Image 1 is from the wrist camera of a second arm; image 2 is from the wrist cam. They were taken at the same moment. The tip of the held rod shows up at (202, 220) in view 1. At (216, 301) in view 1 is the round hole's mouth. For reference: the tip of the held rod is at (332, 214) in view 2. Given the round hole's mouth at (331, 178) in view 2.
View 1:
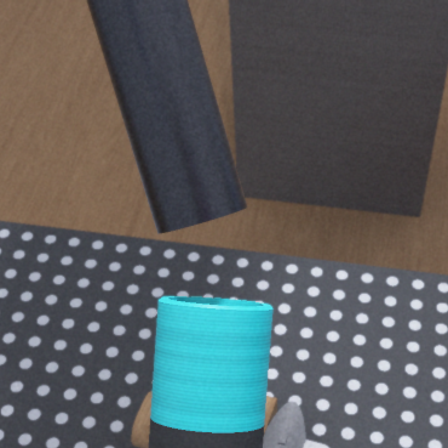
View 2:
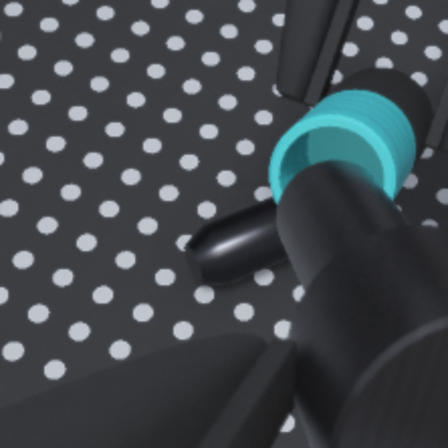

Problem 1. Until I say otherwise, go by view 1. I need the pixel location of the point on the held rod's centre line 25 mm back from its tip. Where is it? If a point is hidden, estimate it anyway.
(150, 43)
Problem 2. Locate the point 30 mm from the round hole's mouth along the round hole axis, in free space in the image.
(231, 85)
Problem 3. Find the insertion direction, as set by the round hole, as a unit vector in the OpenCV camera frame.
[-0.07, 1.00, 0.05]
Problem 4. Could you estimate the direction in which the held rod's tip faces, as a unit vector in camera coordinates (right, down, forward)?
[0.28, 0.95, 0.14]
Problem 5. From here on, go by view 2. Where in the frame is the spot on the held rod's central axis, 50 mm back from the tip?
(425, 368)
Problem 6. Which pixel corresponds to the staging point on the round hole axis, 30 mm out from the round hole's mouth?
(271, 249)
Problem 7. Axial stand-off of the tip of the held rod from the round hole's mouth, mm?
11.2 mm
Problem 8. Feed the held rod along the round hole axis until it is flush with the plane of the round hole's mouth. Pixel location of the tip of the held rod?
(350, 189)
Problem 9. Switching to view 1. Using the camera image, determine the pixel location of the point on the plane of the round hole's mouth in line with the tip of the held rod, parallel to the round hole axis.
(197, 299)
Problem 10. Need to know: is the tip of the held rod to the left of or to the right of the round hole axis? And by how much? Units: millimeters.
left, 2.7 mm
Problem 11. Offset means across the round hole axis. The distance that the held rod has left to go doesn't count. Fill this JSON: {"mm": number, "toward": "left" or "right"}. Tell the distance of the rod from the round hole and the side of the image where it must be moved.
{"mm": 2.7, "toward": "right"}
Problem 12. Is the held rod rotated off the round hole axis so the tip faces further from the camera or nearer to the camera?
further
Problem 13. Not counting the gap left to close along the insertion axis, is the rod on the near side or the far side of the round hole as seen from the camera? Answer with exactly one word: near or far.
far
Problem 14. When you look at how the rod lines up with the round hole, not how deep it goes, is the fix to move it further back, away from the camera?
No
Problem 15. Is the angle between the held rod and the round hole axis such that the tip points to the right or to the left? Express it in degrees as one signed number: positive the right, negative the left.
20.6
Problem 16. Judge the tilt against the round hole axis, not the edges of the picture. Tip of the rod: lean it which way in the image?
Left
